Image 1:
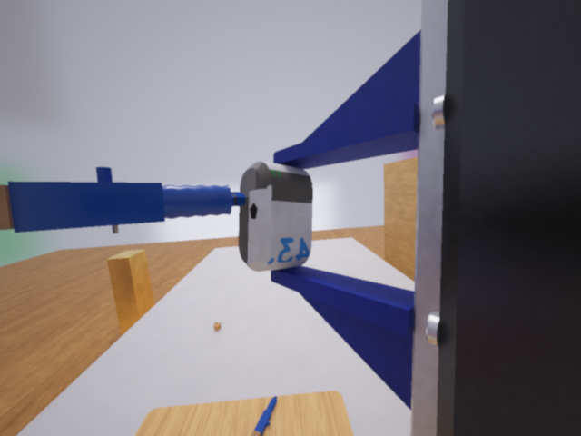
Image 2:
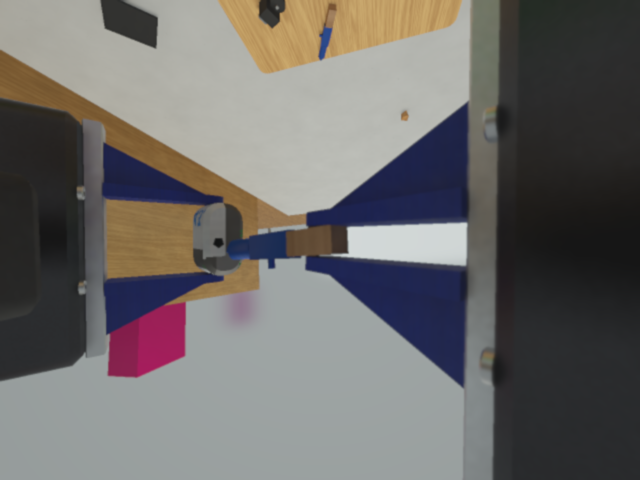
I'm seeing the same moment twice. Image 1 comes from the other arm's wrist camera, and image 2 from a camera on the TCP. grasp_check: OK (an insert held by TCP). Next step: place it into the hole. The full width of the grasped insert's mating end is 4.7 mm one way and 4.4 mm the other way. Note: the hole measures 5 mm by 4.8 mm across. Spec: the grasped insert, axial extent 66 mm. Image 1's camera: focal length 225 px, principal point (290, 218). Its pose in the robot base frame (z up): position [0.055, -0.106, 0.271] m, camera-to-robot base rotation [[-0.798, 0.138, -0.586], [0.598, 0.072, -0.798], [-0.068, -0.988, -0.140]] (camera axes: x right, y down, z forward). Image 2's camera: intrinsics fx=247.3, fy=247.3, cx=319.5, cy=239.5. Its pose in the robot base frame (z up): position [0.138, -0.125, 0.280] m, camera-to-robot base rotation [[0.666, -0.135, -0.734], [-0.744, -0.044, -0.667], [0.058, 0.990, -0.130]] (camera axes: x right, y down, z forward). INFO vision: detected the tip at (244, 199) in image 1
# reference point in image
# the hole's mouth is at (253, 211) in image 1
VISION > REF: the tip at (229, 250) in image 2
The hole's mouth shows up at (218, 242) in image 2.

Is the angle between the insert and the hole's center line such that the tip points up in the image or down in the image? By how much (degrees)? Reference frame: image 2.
down, 5.9°
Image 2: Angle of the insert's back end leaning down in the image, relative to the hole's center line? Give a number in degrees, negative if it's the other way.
-5.9
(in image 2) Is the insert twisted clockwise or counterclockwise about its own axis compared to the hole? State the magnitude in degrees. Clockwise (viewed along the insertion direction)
clockwise, 1.7°
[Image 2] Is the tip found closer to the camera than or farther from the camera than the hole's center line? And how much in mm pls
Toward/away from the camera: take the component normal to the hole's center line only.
farther, 5.0 mm
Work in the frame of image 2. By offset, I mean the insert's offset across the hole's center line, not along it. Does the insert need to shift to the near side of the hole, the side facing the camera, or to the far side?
near
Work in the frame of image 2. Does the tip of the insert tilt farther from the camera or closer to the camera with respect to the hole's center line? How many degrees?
closer, 3.9°
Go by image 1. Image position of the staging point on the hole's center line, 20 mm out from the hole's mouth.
(178, 208)
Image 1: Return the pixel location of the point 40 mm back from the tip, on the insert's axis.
(64, 205)
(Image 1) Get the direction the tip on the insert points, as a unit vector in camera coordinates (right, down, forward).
[0.84, -0.07, 0.53]
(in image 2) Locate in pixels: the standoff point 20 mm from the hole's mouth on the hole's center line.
(237, 244)
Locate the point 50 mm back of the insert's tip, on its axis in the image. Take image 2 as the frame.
(302, 243)
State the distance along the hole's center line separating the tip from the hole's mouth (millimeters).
0.9 mm
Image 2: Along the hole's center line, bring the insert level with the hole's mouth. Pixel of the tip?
(228, 250)
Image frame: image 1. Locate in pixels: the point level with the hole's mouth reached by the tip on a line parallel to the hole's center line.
(246, 199)
